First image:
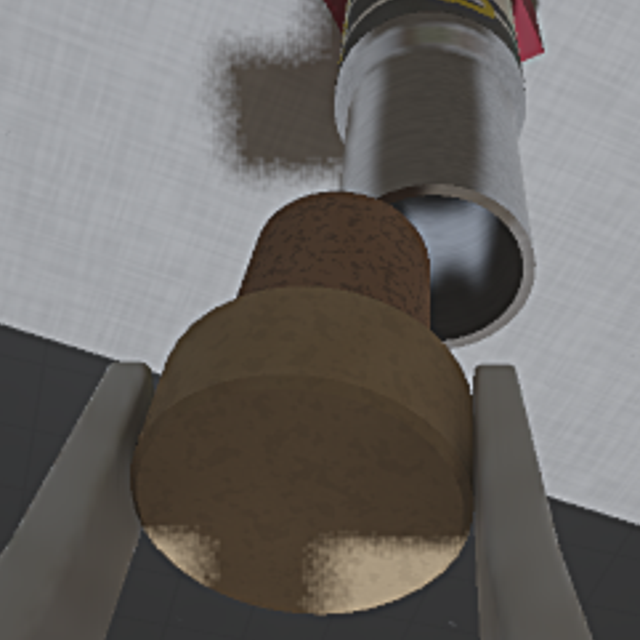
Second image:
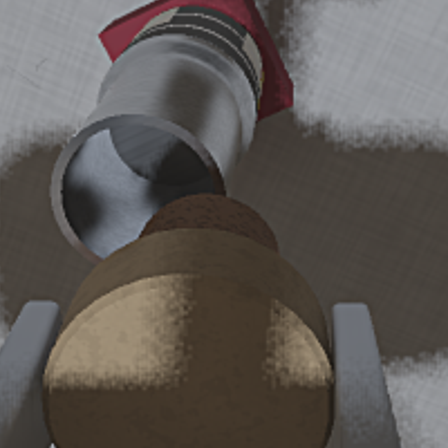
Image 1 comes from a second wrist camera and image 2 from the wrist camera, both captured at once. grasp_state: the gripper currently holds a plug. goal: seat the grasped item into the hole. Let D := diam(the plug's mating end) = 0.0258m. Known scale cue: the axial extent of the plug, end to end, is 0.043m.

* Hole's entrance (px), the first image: (433, 271)
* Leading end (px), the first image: (342, 265)
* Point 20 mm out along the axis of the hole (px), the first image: (434, 362)
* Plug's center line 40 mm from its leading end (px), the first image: (304, 488)
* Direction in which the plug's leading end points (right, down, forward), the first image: [0.04, -0.57, 0.82]
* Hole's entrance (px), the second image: (138, 198)
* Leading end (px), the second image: (207, 261)
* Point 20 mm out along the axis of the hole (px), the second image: (116, 246)
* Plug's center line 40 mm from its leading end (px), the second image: (191, 396)
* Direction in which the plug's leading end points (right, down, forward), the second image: [-0.03, -0.36, 0.93]
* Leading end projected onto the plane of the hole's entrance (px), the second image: (212, 239)
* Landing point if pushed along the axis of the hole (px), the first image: (345, 228)

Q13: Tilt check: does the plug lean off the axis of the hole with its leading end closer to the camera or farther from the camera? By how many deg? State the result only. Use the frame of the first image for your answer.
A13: 0°

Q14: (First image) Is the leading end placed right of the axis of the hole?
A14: No

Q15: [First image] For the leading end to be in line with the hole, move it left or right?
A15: Right

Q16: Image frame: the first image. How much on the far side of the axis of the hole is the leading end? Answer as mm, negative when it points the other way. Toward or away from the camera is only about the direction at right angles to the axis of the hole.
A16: -7.0

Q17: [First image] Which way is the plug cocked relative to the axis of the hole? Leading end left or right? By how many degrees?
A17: Right, 2°

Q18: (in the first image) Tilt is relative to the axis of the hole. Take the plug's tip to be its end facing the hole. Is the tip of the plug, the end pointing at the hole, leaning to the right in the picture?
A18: Yes

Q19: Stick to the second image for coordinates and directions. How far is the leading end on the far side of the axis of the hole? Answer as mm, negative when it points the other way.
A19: 3.1

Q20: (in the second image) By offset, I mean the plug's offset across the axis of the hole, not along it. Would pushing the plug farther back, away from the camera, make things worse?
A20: Yes
